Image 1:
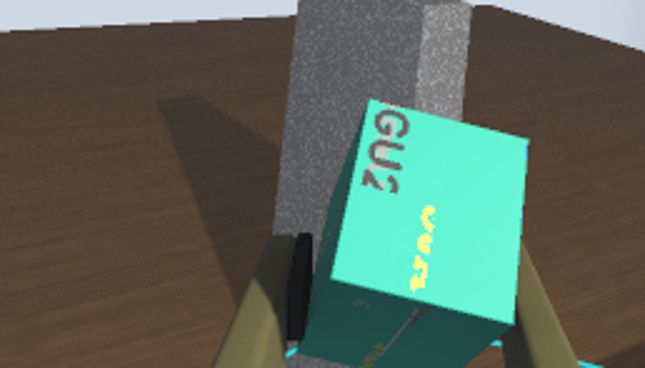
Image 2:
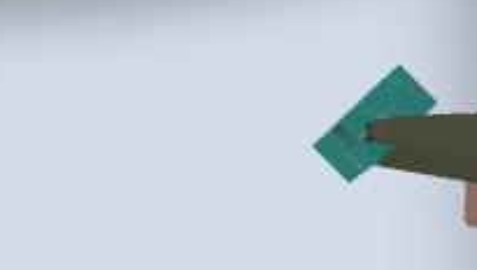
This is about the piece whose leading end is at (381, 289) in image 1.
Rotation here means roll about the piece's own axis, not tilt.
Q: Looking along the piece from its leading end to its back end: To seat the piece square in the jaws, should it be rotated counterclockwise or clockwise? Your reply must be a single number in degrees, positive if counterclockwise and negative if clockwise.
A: -12
